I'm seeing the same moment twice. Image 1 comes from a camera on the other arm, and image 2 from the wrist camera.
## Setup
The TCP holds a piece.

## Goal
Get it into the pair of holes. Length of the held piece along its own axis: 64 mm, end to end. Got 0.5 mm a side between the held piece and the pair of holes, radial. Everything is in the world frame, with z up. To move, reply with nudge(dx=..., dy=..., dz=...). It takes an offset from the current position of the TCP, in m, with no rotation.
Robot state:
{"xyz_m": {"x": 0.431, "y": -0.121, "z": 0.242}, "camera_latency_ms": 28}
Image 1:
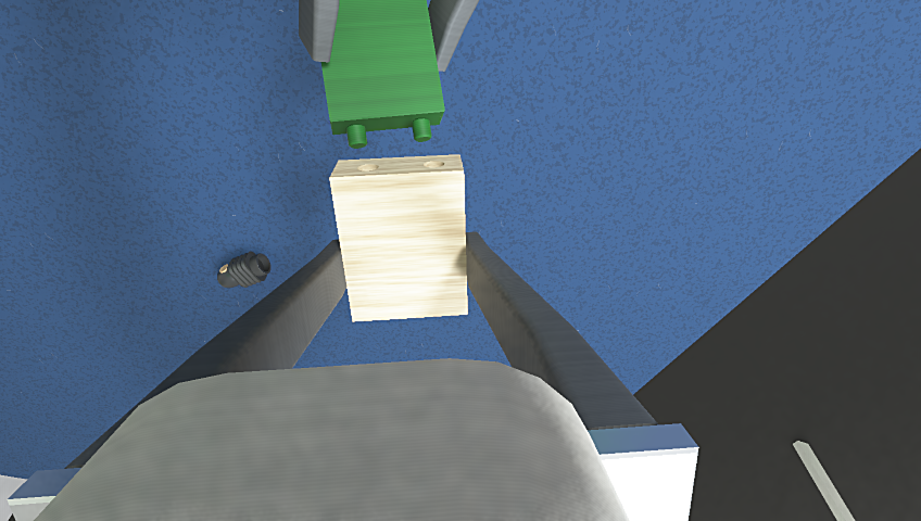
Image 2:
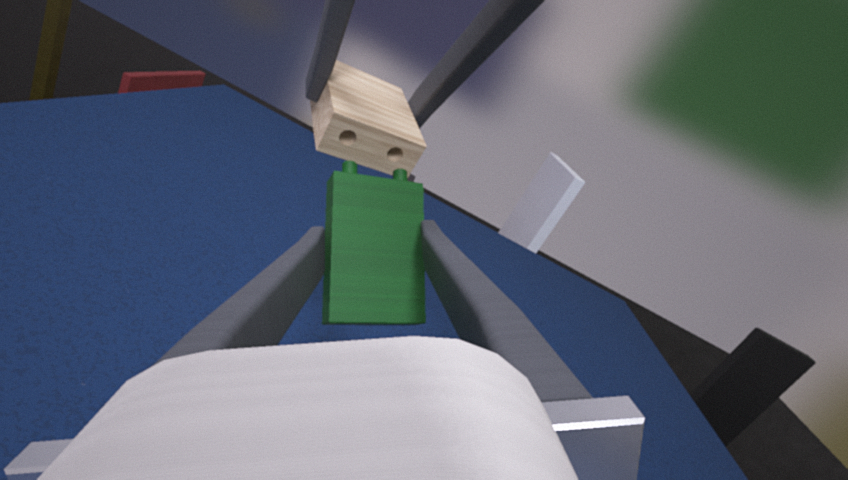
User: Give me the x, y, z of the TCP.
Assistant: {"x": 0.431, "y": -0.121, "z": 0.242}

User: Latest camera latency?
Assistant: 28 ms
